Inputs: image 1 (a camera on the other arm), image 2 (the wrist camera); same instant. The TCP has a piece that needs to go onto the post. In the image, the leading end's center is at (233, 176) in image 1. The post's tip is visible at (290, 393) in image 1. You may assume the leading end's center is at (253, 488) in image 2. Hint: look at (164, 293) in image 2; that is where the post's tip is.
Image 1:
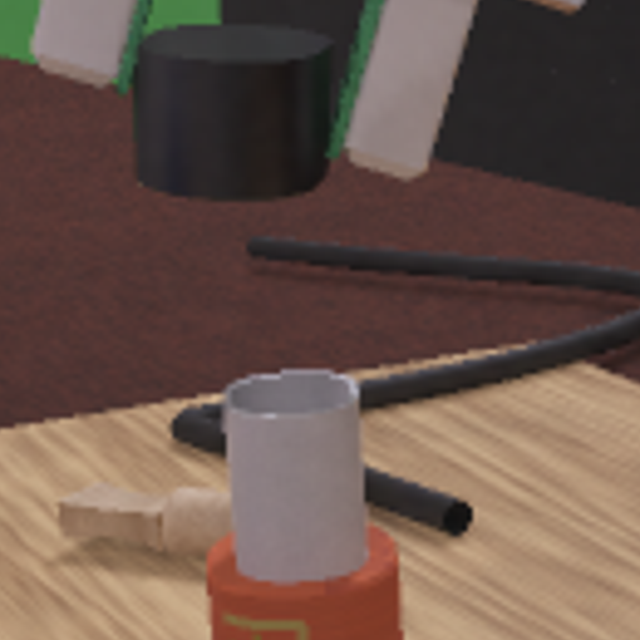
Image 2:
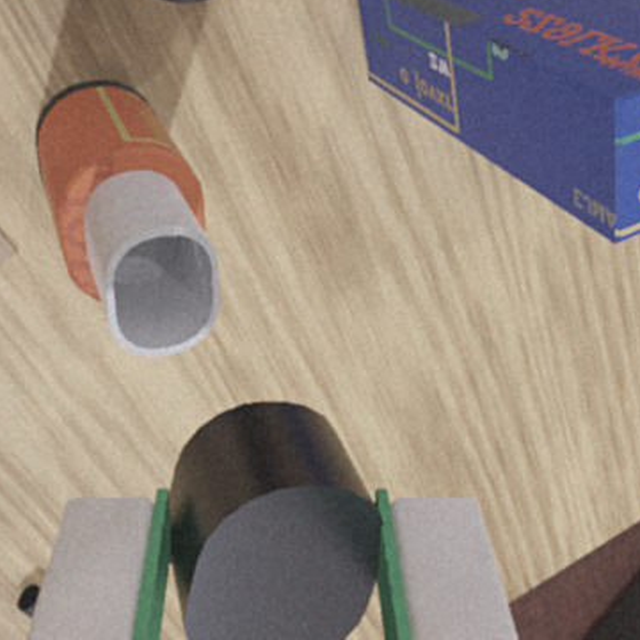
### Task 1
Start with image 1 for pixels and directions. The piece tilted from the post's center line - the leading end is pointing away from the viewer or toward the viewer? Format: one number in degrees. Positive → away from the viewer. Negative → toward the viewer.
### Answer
4
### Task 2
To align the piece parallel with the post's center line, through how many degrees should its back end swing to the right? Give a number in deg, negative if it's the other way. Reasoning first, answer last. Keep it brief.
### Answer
Leading end at (233, 176)
10 mm back along its center line: (233, 91)
If it were straight, that would be at (226, 90)
The difference has a component of 7.3 px to the right
At about 8.51 px/mm, that's 7.3 / 8.51 = 0.9 mm
Its back end leans asin(0.9 / 10) = 5° that way, so its leading end points to the left
Answer: -5
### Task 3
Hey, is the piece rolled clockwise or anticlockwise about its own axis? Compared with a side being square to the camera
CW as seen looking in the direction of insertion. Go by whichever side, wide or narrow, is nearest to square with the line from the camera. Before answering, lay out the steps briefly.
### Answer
Across its leading end, its midline runs from (145, 169) to (321, 184)
Square to the camera, that would run from (142, 174) to (323, 179)
So it's rolled about 14° clockwise
Answer: clockwise
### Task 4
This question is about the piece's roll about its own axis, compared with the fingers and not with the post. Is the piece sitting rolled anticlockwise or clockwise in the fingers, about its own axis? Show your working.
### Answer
Across its leading end, its midline runs from (145, 169) to (321, 184)
Square in the fingers, that would run from (142, 173) to (323, 179)
So it's rolled about 13° clockwise
Answer: clockwise
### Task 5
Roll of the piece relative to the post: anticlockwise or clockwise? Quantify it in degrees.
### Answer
clockwise, 14 degrees
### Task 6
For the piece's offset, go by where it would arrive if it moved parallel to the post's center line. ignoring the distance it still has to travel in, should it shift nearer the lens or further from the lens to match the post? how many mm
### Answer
nearer the lens, 16.5 mm
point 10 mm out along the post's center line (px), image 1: (285, 308)
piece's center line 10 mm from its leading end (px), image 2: (273, 546)
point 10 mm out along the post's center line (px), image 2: (182, 333)
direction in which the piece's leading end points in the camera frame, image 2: [-0.26, -0.37, 0.90]
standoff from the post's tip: 22.7 mm
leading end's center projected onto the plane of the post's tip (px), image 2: (204, 381)
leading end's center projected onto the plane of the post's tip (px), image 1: (247, 362)
